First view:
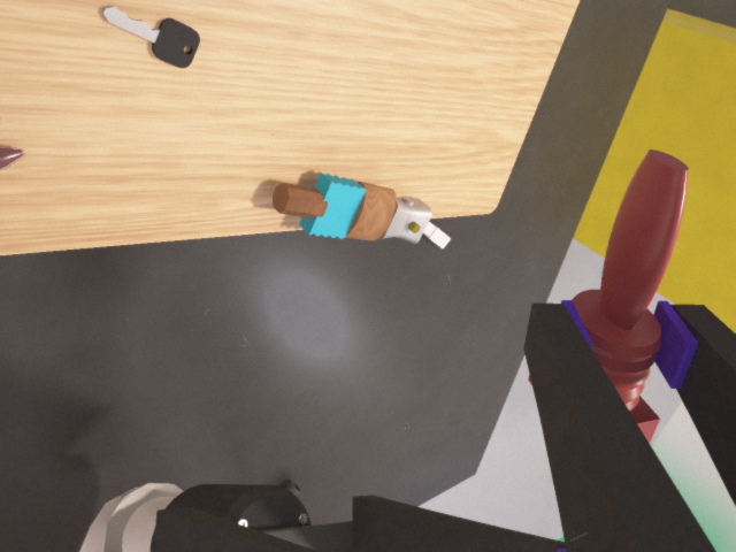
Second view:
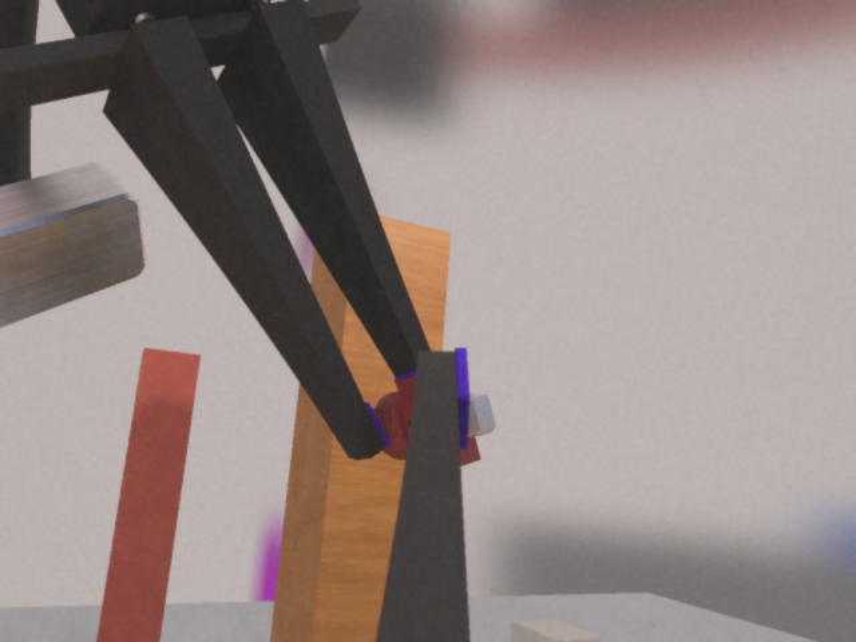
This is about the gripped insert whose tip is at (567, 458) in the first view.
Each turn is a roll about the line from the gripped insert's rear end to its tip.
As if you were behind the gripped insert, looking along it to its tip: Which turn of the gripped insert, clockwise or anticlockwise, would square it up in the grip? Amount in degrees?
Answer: 15.5° clockwise
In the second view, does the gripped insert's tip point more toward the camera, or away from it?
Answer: Toward
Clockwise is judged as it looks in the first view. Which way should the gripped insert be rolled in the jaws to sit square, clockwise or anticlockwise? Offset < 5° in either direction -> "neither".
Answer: Clockwise
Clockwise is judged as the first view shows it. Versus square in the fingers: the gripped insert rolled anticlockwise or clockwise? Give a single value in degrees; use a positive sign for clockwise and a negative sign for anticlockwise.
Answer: -15.5
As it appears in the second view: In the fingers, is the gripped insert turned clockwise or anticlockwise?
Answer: Clockwise
